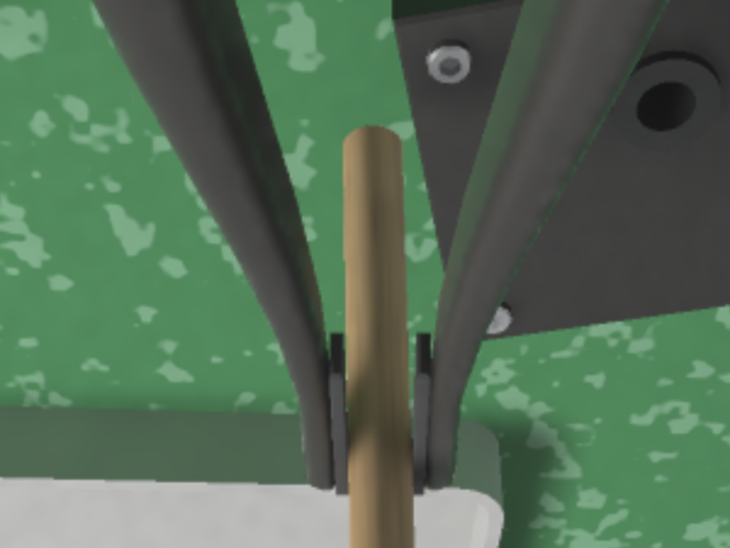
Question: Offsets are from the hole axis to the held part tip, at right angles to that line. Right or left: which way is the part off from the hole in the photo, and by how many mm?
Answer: Left, 33 mm

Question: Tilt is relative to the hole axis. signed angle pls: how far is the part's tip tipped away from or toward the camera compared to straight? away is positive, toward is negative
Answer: -9°

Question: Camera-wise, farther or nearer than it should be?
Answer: Nearer

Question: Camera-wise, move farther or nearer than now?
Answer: Farther
